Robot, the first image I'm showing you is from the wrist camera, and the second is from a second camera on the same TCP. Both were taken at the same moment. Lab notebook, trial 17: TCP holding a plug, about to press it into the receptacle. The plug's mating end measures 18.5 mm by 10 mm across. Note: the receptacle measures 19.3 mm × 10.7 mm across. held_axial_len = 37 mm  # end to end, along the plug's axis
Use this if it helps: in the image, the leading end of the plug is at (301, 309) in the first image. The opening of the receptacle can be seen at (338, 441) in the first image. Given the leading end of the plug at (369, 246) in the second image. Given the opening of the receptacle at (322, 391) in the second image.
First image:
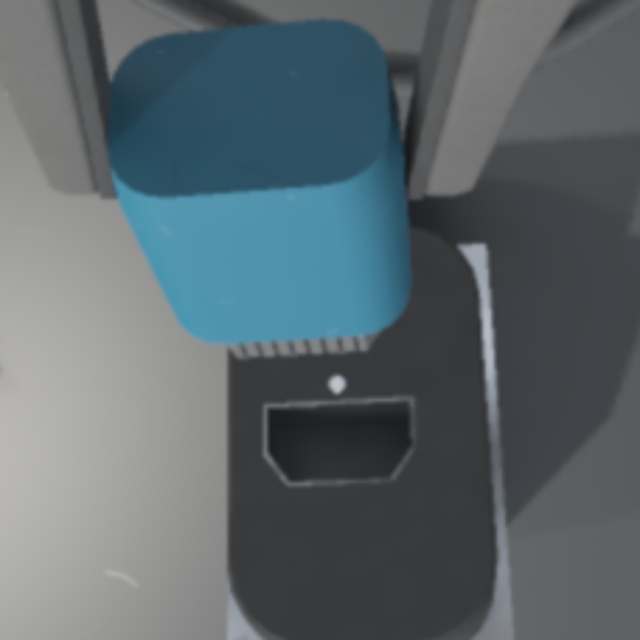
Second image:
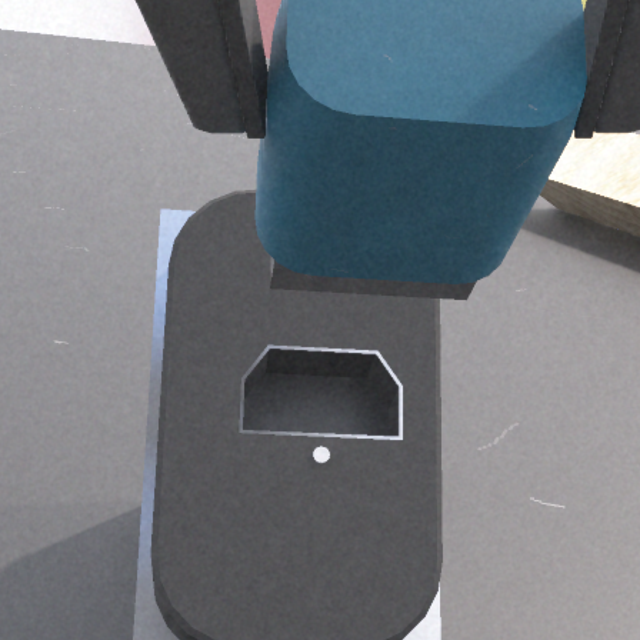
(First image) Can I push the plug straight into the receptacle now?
Yes. It's lined up and straight, so push it straight in.
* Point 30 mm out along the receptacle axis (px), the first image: (315, 357)
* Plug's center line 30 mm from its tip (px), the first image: (259, 155)
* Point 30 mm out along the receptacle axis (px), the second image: (351, 302)
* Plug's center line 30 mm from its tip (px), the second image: (422, 82)
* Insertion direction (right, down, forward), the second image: [-0.15, 0.33, 0.93]
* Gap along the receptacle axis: 43.7 mm
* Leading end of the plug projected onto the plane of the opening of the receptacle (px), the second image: (323, 390)
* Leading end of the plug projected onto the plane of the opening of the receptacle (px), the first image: (338, 443)
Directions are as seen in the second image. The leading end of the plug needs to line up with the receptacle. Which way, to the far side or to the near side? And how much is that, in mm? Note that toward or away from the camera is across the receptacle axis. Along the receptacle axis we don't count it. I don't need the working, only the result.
Near side, 0.2 mm
